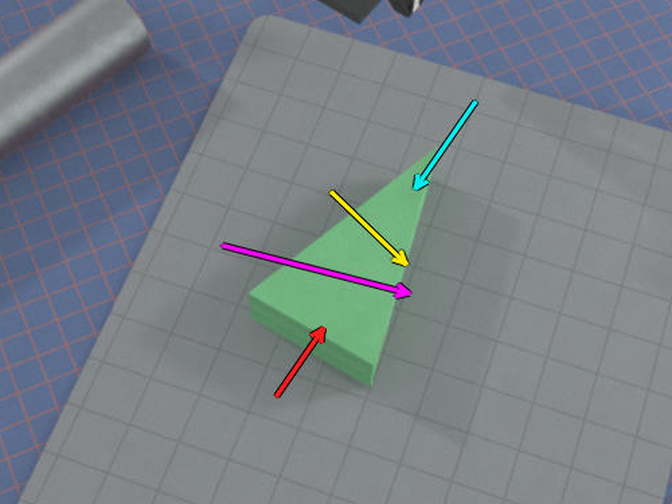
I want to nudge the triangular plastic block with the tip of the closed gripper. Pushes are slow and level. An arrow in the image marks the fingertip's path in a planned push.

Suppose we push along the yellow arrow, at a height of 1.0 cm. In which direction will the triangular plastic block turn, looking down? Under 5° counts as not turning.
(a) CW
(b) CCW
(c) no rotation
a
